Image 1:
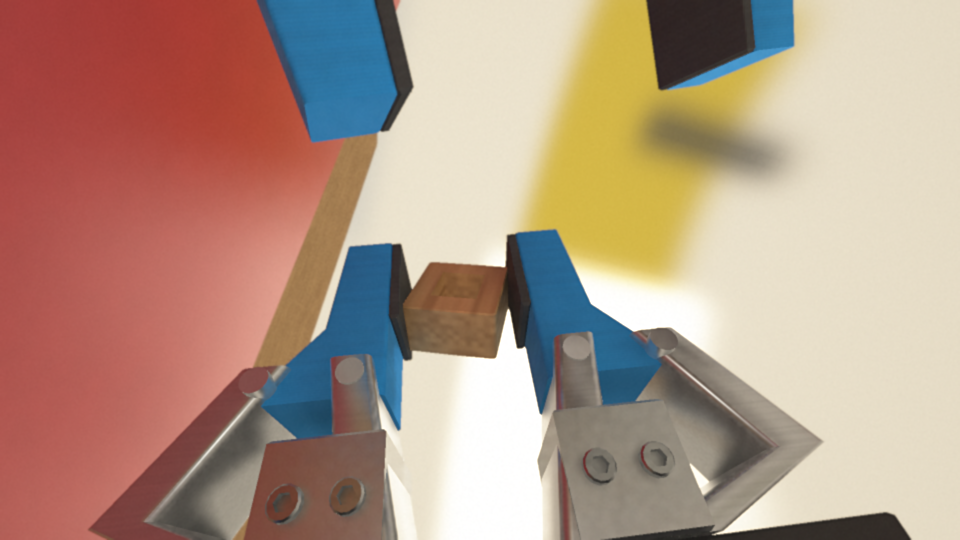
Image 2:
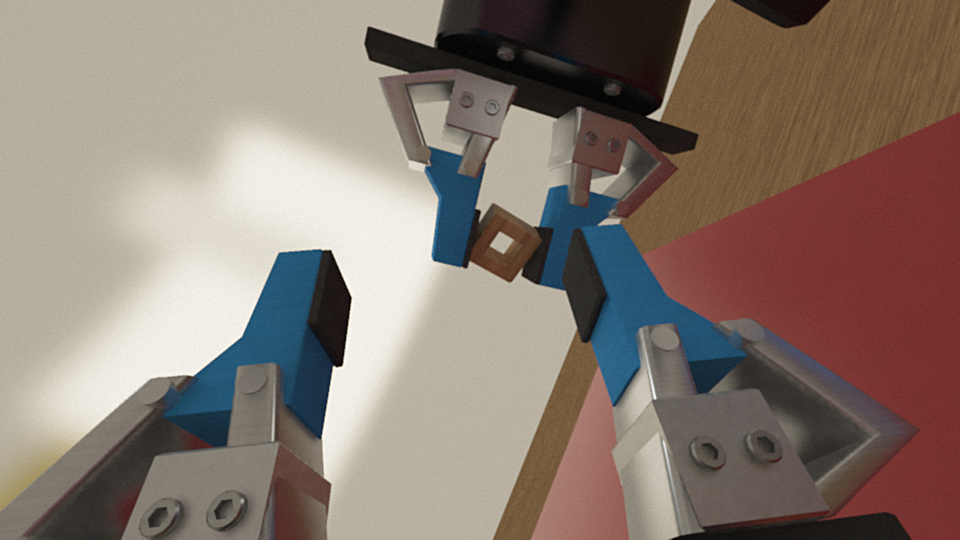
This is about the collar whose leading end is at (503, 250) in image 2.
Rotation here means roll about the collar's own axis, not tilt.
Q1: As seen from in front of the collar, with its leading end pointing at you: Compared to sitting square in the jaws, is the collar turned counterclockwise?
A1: no
